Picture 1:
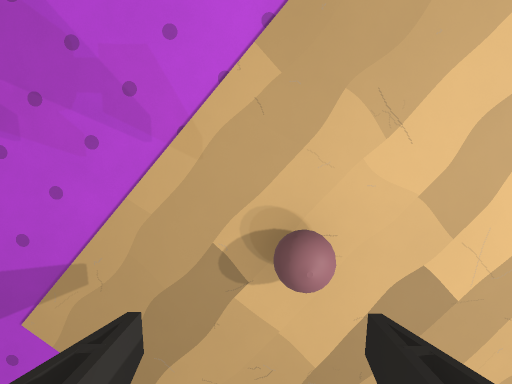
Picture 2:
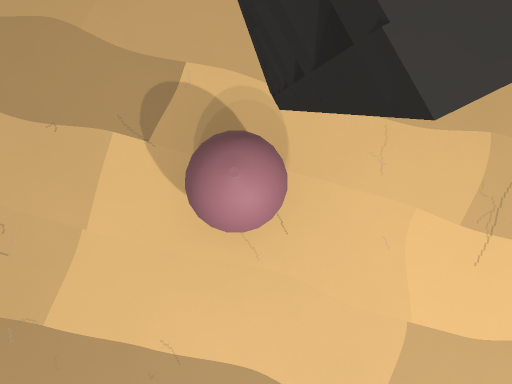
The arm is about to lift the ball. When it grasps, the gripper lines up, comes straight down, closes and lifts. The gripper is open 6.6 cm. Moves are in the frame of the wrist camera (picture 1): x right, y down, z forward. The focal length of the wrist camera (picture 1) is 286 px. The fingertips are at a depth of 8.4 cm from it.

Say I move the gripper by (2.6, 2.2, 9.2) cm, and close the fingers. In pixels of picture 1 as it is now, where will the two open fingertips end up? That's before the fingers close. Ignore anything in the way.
(243, 295) and (350, 296)

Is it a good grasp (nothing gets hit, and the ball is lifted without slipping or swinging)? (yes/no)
no
